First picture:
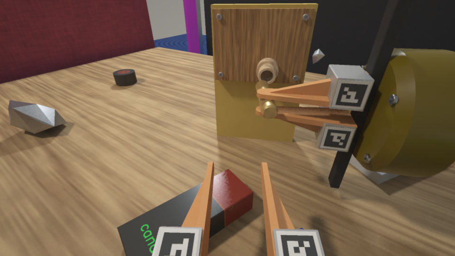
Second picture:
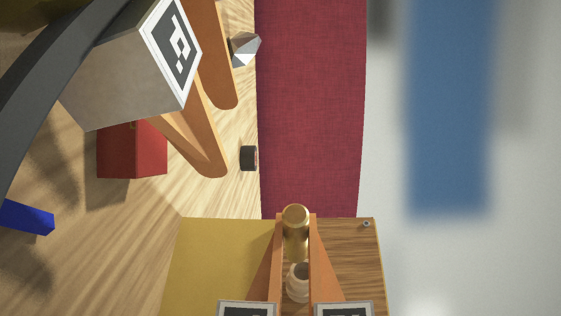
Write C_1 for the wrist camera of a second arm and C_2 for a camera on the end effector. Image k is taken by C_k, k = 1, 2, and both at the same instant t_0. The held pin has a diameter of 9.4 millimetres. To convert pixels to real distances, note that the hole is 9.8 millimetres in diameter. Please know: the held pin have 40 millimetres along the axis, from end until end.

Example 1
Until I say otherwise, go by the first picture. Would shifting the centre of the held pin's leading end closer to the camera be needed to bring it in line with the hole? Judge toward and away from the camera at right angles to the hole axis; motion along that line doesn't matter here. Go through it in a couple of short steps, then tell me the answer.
The first picture: tip at [261, 85], hole at [266, 76]
The second picture: tip at [296, 254], hole at [303, 270]
Let g be the gap along the axis, d the offset away from the first picture's camera, and s the offset to the right in the first picture
s ≈ -2.9 mm
In the first picture it looks 6.7 mm out along the axis: 0.32 g + 0.95 d + 0.03 s = 6.7
In the second picture it looks 7.3 mm out along the axis: 0.43 g - 0.04 d - 0.9 s = 7.3
Solving: g = 11.2 mm, d = 3.4 mm
Answer: Yes

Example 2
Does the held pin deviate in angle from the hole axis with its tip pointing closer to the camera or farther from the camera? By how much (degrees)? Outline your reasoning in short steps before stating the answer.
Tip at [261, 85]
30 mm back along its center line: [267, 104]
If it were straight, that would be at [259, 103]
The difference has a component of 0.6 px farther from the camera
At about 1.48 px/mm, that's 0.6 / 1.48 = 0.4 mm
Its tail end leans asin(0.4 / 30) = 1° that way, so its tip points closer to the camera
Answer: Closer, 1 degree

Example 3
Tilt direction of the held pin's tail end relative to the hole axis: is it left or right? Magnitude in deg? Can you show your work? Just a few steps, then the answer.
Tip at [261, 85]
30 mm back along its center line: [267, 104]
If it were straight, that would be at [259, 103]
The difference has a component of 8.0 px right
At about 1.65 px/mm, that's 8.0 / 1.65 = 4.8 mm
Its tail end leans asin(4.8 / 30) = 9° that way, so its tip points left
Answer: Right, 9 degrees

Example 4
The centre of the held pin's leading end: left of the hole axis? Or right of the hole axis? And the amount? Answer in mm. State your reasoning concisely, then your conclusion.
Tip at [261, 85], hole at [266, 76]
Gap along the axis ≈ 11.0 mm
Pushed straight in, it lands at [262, 80]
Its miss has a component of 3.8 px left
Scale that way ≈ 1.31 px/mm
Offset = 3.8 / 1.31 = 2.9 mm
Answer: Left, 2.9 mm
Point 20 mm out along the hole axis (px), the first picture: [266, 86]
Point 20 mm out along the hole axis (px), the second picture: [305, 250]
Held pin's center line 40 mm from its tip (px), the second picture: [295, 214]
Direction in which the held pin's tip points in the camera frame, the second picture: [0.05, 0.59, 0.81]
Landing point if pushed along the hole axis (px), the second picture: [296, 265]

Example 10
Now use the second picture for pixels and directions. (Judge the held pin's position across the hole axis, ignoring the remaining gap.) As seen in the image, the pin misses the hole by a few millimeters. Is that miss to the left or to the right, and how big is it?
To the left, 3.5 mm

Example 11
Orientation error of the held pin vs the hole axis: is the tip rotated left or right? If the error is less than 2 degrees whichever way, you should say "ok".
ok
